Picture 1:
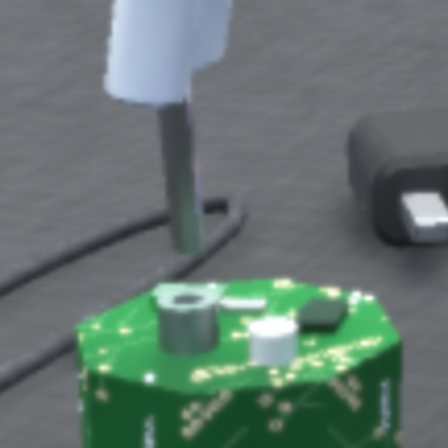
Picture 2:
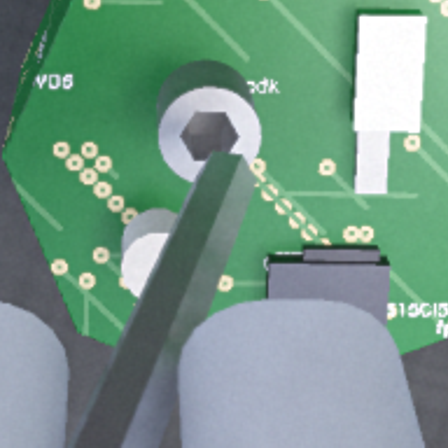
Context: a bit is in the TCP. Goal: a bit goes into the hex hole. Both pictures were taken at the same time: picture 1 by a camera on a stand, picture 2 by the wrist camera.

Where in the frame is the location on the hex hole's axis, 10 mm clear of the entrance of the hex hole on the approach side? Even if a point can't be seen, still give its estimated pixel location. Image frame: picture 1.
[184, 227]

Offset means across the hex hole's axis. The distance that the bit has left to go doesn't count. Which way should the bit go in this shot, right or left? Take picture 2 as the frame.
It should go left.

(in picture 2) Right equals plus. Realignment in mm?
-1 mm

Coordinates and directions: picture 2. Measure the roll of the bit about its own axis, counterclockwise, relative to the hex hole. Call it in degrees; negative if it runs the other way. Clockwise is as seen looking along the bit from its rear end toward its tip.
1.1

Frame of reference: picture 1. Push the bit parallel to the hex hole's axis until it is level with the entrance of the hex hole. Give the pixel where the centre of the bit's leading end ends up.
[190, 296]

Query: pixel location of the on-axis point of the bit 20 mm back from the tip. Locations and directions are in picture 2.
[169, 314]

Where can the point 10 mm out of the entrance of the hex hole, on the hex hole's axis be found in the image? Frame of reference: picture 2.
[217, 190]

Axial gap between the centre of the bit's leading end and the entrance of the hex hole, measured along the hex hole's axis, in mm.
7 mm

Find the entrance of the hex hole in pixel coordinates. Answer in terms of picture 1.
[187, 299]

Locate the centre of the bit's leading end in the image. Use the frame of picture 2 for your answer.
[227, 175]

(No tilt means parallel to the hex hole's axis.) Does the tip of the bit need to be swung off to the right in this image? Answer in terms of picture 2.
No.

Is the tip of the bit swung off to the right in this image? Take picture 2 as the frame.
Yes.

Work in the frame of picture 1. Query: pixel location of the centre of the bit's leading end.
[188, 247]

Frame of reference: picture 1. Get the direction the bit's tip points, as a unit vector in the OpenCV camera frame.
[0.15, 0.71, 0.69]

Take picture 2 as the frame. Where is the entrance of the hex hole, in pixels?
[209, 136]

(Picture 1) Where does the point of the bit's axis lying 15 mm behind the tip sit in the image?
[179, 148]

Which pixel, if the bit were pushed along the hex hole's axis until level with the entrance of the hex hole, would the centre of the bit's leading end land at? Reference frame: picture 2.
[221, 139]
